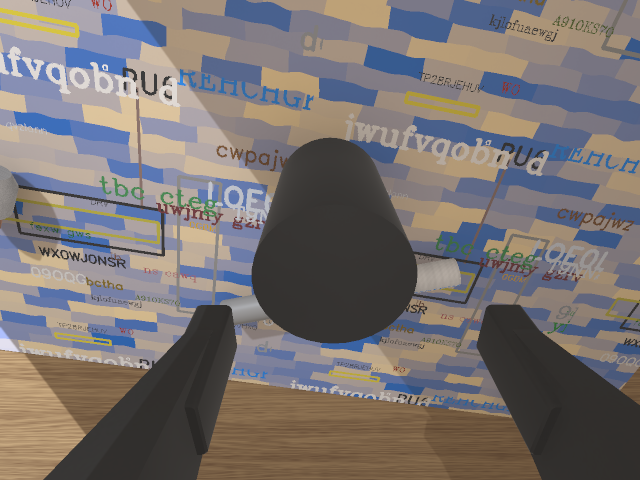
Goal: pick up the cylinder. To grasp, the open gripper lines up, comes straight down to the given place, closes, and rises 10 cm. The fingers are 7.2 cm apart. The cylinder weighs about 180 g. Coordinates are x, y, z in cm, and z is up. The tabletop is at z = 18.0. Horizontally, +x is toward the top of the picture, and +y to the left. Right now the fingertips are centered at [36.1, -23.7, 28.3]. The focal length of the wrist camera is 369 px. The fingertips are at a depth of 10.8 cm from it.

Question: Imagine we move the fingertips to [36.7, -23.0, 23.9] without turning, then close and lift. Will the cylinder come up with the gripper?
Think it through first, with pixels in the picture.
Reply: Open fingertips: [238, 237] and [422, 237]
Their height above the table: 5.9 cm
Way in: clear.
The fingers overlap it by 2.9 cm from their tips.
Width at the pads: 5.3 cm
Once gripped, the pads press on it head-on.
Weight: about 180 g
Center of mass: [331, 223], 0.1 cm horizontally from the middle of where it's gripped
The pads can hold that.
Answer: Yes.
